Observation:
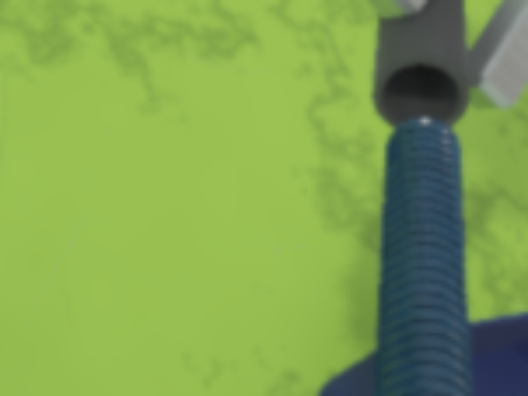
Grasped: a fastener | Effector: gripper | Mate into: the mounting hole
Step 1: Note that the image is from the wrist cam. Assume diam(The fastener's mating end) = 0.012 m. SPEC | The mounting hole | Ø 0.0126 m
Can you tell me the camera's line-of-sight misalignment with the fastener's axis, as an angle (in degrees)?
38
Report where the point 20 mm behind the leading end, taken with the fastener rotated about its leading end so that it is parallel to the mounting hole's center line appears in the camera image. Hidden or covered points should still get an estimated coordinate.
(422, 234)
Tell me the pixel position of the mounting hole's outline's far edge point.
(420, 127)
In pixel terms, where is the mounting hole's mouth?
(420, 96)
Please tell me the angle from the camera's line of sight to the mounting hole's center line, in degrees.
35
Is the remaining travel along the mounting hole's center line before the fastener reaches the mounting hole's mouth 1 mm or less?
No
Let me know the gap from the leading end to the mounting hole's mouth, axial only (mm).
10.4
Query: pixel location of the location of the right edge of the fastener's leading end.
(460, 147)
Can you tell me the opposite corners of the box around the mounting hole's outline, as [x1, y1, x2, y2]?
[382, 63, 459, 127]
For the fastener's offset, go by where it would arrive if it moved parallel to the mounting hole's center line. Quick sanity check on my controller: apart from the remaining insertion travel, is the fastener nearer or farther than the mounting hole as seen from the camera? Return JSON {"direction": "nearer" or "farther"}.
{"direction": "farther"}
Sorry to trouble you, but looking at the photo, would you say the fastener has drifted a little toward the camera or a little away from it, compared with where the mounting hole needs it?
away
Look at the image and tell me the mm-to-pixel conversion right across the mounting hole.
6.2
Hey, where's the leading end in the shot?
(423, 146)
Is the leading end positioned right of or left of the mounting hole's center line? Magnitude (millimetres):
0.4 mm right
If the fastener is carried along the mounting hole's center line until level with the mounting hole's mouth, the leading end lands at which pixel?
(423, 107)
